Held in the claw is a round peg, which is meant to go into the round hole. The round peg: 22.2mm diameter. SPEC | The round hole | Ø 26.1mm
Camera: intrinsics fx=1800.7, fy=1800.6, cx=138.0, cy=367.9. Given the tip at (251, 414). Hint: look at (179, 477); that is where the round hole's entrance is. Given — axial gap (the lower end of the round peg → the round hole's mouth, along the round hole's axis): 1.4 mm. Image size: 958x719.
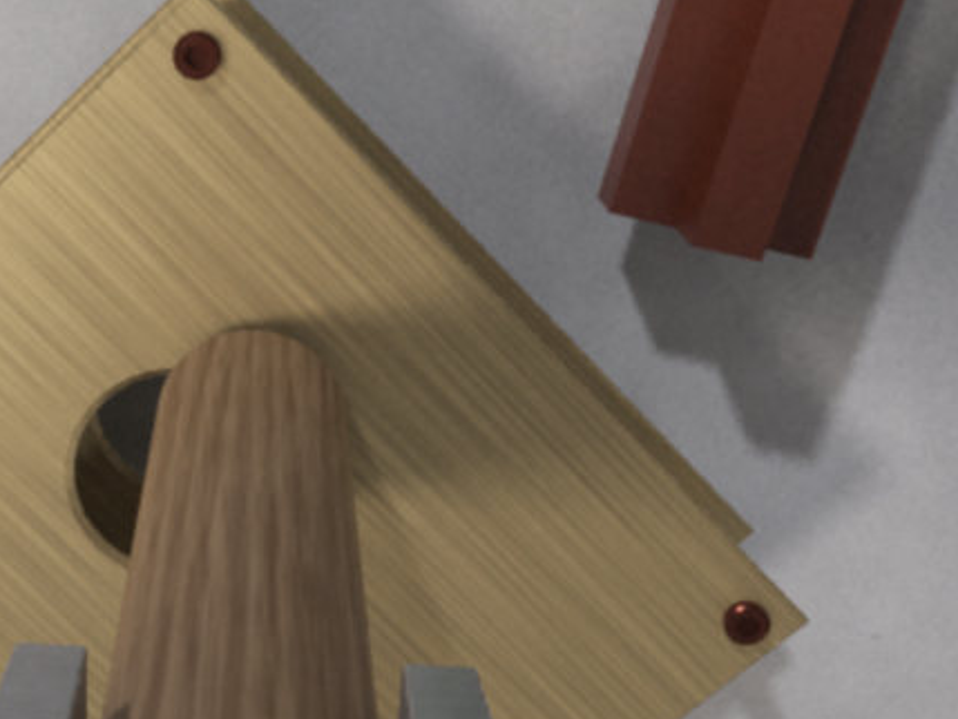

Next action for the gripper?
Move the round peg 8 mm to the left and 10 mm further from the camera. Then guide it straight in.
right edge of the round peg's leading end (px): (328, 422)
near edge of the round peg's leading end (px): (259, 340)
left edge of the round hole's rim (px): (73, 466)
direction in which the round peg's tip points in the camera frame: [0.07, -0.32, 0.95]
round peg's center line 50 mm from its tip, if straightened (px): (241, 596)
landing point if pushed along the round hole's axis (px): (251, 410)
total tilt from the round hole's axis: 0°
